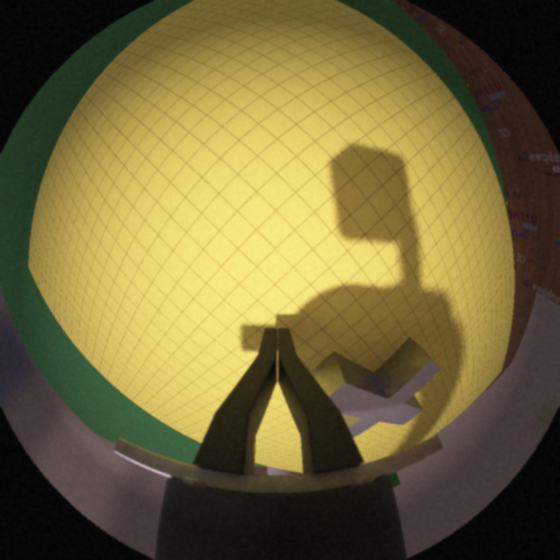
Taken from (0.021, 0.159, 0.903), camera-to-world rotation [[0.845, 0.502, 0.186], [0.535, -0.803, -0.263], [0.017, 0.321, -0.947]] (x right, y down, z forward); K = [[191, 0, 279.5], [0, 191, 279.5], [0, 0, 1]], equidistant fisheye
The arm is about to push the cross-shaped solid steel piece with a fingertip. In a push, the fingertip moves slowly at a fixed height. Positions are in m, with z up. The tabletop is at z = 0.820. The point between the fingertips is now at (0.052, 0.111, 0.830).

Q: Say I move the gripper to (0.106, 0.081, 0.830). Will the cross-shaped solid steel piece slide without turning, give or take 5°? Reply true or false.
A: false

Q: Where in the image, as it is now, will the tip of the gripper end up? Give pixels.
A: (322, 404)

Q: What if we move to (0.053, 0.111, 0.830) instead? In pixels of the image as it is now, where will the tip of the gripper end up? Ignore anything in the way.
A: (278, 344)

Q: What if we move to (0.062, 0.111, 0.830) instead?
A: (295, 352)

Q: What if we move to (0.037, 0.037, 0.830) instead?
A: (202, 401)
